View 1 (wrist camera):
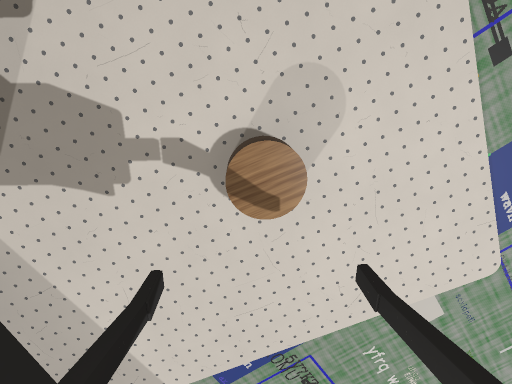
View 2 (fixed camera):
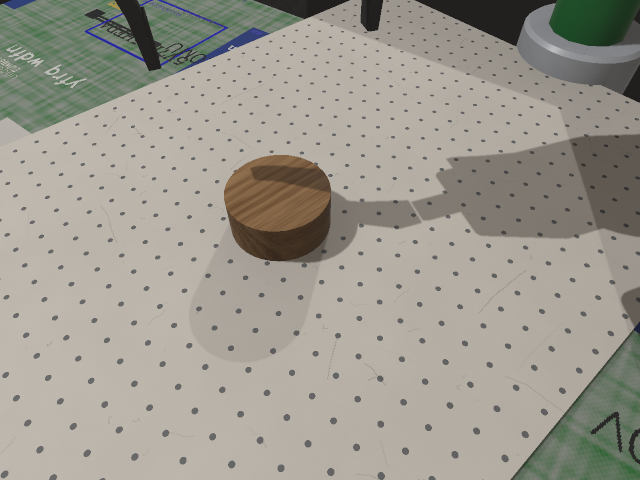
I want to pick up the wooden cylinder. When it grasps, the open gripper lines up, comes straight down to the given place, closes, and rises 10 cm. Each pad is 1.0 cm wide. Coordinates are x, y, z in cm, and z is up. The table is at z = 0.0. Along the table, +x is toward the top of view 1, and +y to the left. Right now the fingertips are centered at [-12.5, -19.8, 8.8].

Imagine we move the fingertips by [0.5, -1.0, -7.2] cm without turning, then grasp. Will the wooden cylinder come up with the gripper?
No.

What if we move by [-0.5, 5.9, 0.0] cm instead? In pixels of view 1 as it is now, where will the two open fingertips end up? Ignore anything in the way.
[38, 291] and [238, 285]

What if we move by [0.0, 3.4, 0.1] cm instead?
[91, 282] and [289, 275]
